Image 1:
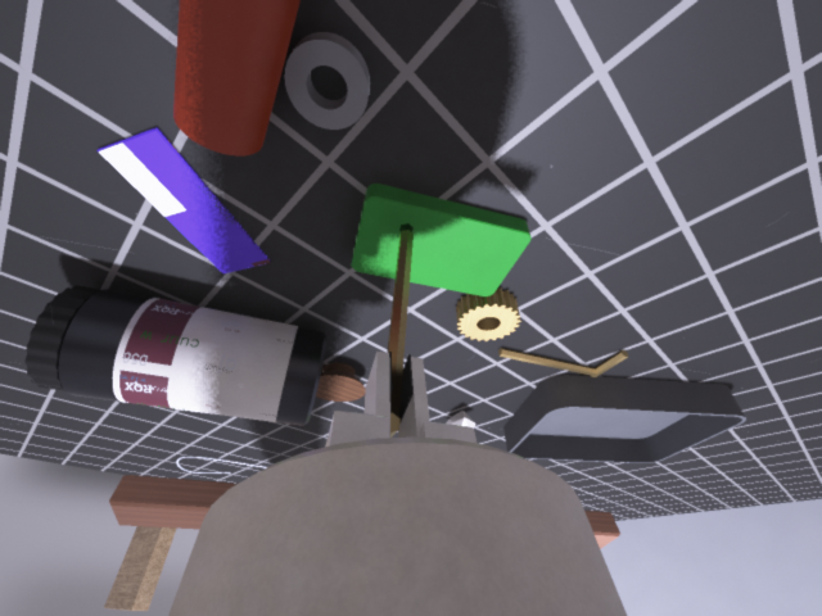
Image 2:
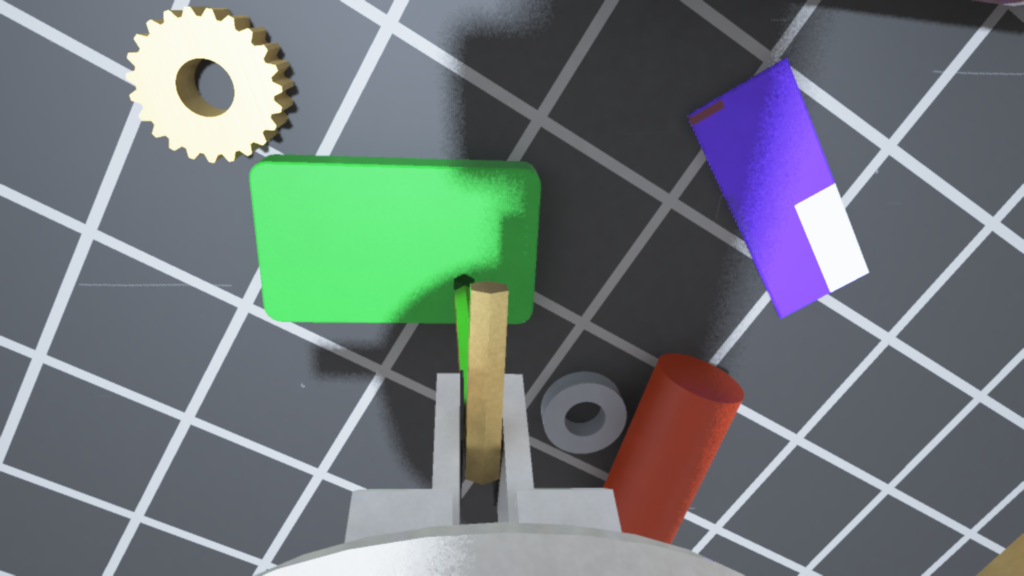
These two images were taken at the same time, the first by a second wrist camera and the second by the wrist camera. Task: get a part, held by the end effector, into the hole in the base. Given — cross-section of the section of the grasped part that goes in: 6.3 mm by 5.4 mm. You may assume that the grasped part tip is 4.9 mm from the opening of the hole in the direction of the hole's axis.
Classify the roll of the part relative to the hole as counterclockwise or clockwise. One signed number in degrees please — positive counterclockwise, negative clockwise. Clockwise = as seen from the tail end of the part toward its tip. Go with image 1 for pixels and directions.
-1

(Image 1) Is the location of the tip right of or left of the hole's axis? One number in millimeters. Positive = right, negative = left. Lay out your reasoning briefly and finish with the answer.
Tip at (406, 234), hole at (406, 229)
Gap along the axis ≈ 4.9 mm
Pushed straight in, it lands at (406, 226)
Its miss has a component of 0.4 px right
Scale that way ≈ 2.27 px/mm
Offset = 0.4 / 2.27 = 0.2 mm
Answer: 0.2

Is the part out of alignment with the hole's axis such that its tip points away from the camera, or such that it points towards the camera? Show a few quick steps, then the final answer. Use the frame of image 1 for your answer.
Tip at (406, 234)
50 mm back along its center line: (397, 335)
If it were straight, that would be at (404, 329)
The difference has a component of 7.0 px away from the camera
At about 1.61 px/mm, that's 7.0 / 1.61 = 4.3 mm
Its tail end leans asin(4.3 / 50) = 5° that way, so its tip points towards the camera
Answer: Towards

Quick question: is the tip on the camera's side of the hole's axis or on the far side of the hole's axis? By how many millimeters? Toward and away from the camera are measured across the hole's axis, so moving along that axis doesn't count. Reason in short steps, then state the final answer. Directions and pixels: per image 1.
Image 1: tip at (406, 234), hole at (406, 229)
Image 2: tip at (464, 295), hole at (464, 284)
Let g be the gap along the axis, d the offset away from image 1's camera, and s the offset to the right in image 1
s ≈ 0.2 mm
In image 1 it looks 2.1 mm out along the axis: 0.64 g + 0.77 d = 2.1
In image 2 it looks 3.1 mm out along the axis: 0.39 g - 0.9 d + 0.19 s = 3.1
Solving: g = 4.8 mm, d = -1.3 mm
Answer: 1.3 mm to the camera's side

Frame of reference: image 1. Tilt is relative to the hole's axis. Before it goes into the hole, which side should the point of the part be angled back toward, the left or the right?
It should be angled back toward the left.

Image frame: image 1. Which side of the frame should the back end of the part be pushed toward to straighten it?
Right
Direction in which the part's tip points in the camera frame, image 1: [0.06, -0.83, 0.55]
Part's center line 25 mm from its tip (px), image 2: (468, 328)
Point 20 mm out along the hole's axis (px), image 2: (464, 314)
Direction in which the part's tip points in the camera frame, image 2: [-0.10, -0.31, 0.95]
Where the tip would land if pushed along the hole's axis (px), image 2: (464, 288)

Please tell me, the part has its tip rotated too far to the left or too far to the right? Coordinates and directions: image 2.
Too far to the left.
